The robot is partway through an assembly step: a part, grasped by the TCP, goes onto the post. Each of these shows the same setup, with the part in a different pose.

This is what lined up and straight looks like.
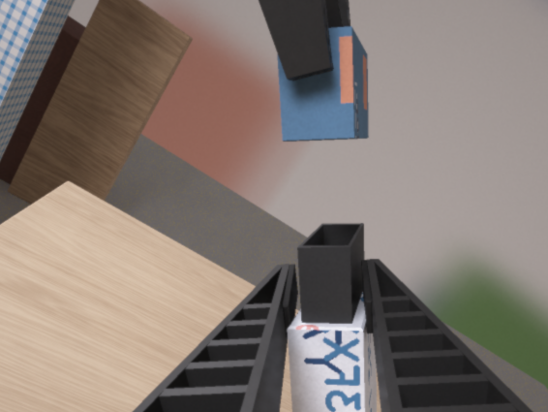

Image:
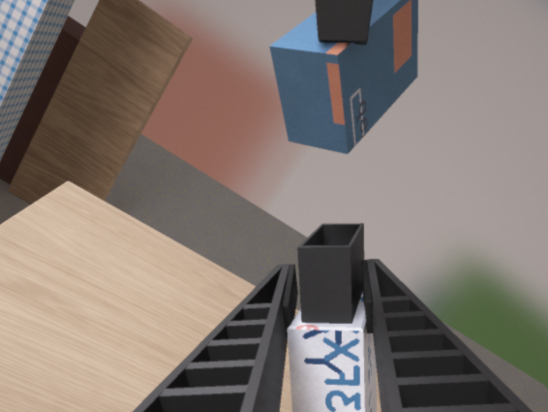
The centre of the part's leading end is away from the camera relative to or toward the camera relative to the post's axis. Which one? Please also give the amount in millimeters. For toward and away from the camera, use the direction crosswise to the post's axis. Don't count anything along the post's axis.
toward, 1 mm
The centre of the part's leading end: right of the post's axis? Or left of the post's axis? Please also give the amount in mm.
right, 7 mm
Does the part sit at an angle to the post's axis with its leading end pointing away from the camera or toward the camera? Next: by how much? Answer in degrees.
away, 31.0°
